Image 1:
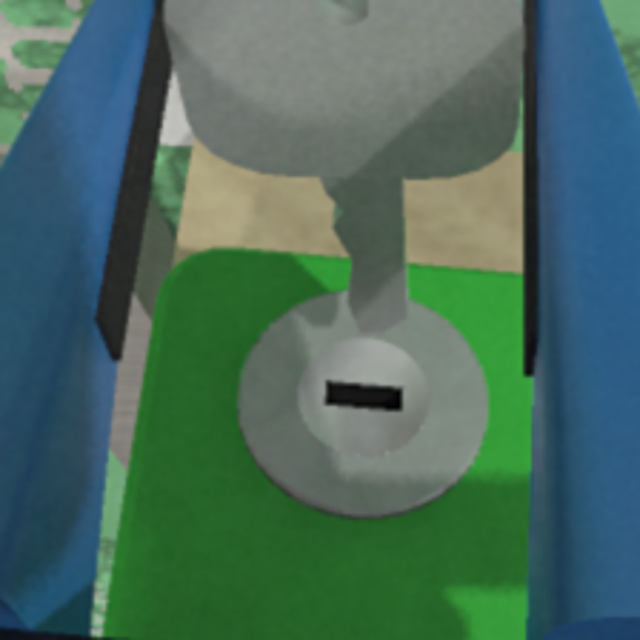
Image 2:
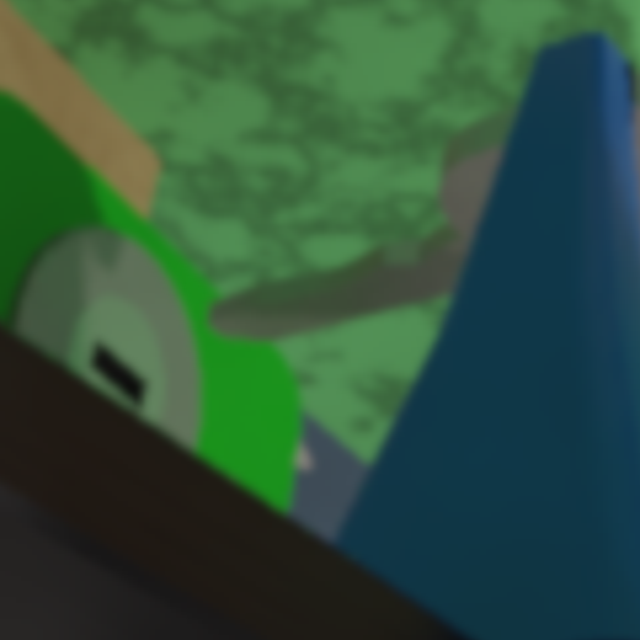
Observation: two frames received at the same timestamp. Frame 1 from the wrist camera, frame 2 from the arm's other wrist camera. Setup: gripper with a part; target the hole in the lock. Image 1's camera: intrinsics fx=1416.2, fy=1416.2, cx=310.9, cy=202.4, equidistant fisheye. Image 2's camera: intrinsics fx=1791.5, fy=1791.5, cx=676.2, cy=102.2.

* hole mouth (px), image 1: [364, 396]
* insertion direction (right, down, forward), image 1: [-0.03, 0.56, 0.83]
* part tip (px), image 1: [371, 323]
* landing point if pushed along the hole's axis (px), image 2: [126, 336]
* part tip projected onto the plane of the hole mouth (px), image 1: [365, 364]
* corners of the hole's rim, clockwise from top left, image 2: [95, 337], [147, 382], [141, 411], [88, 367]
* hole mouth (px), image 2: [118, 374]
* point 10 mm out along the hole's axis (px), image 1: [370, 349]
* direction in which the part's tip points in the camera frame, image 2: [-0.90, 0.26, 0.34]
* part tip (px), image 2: [216, 319]
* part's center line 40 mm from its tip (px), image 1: [347, 46]
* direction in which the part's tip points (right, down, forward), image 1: [0.08, 0.57, 0.82]
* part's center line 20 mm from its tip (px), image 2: [423, 262]
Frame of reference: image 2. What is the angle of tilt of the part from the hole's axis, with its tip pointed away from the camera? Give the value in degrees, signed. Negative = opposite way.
+4.8
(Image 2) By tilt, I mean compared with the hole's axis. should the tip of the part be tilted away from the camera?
no
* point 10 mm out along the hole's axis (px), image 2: [225, 355]
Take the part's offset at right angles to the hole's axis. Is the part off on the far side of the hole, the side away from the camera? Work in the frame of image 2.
Yes
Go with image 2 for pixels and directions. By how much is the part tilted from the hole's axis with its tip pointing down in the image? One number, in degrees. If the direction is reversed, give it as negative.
+3.6
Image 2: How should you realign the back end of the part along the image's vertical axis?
Tilt it down
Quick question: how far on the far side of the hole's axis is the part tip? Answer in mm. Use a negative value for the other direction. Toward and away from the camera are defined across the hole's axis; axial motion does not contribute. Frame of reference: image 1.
+3.6
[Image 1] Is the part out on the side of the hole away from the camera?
Yes
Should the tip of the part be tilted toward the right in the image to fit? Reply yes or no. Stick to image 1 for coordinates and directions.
no
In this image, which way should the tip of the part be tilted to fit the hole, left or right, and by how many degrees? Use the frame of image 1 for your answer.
Left, 6.0 degrees
